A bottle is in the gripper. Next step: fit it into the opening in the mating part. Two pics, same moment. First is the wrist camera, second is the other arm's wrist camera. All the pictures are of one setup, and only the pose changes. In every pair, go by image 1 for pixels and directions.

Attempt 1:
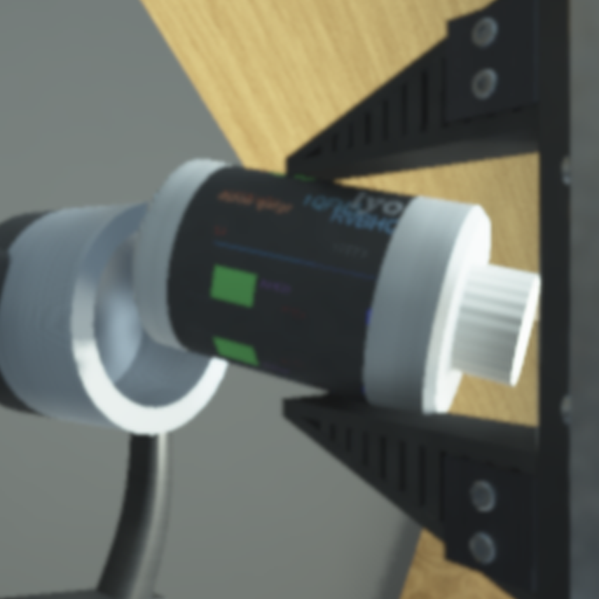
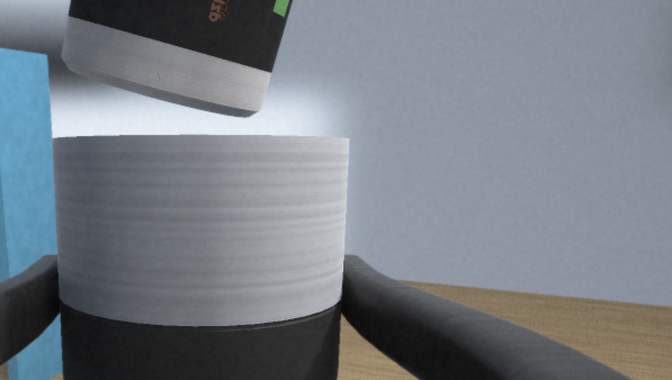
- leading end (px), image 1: (182, 251)

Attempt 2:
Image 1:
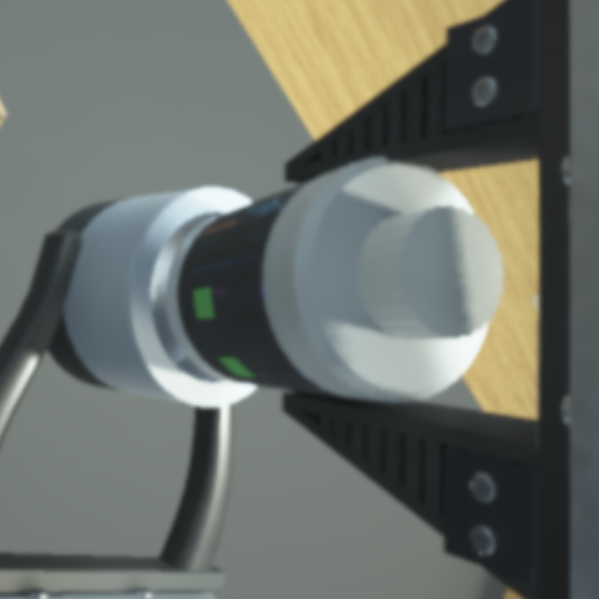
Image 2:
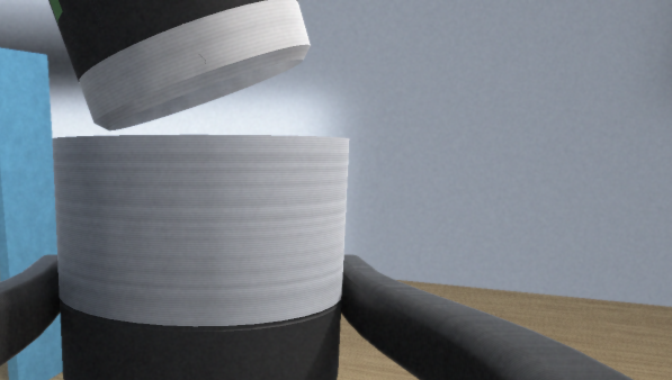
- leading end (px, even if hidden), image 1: (243, 297)
